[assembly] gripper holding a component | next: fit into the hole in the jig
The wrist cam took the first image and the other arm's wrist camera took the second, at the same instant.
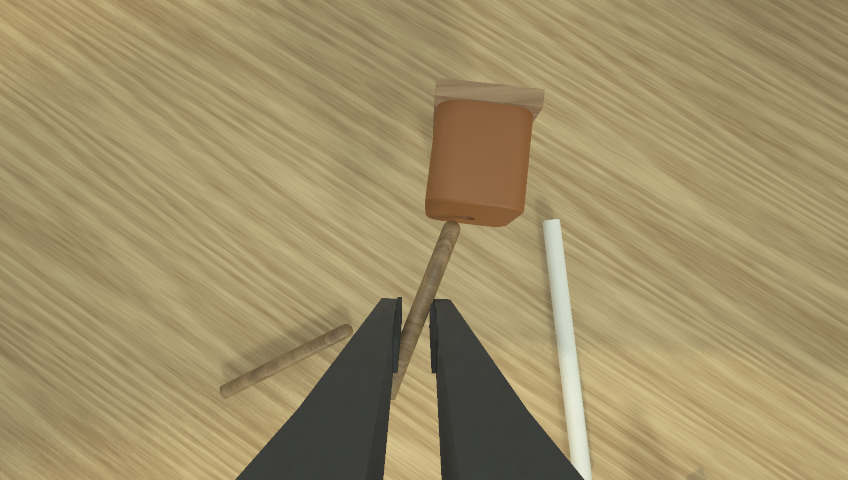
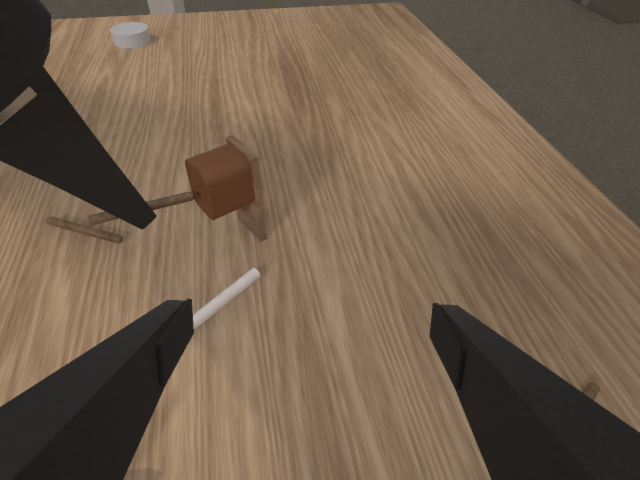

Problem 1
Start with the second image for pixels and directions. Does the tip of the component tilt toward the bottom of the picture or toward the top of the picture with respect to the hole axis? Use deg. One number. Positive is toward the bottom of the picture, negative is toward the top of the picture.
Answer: 9
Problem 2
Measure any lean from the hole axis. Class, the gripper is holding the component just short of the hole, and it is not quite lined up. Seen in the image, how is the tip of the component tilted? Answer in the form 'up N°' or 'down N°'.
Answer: down 9°
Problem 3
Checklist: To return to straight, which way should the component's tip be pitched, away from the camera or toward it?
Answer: The tip should be pitched 11° away from the camera.
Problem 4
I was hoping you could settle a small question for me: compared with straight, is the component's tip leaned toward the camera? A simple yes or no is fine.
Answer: Yes
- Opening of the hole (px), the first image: (465, 217)
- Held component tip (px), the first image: (454, 221)
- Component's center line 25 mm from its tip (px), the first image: (424, 298)
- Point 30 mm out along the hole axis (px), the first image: (453, 317)
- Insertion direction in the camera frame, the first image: [0.12, -0.99, 0.11]
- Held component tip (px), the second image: (194, 194)
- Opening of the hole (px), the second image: (199, 196)
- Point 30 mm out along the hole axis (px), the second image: (147, 218)
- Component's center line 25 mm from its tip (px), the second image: (148, 206)
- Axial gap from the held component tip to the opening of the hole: 1.4 mm
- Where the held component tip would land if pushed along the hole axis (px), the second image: (197, 194)
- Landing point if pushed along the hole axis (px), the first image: (455, 216)
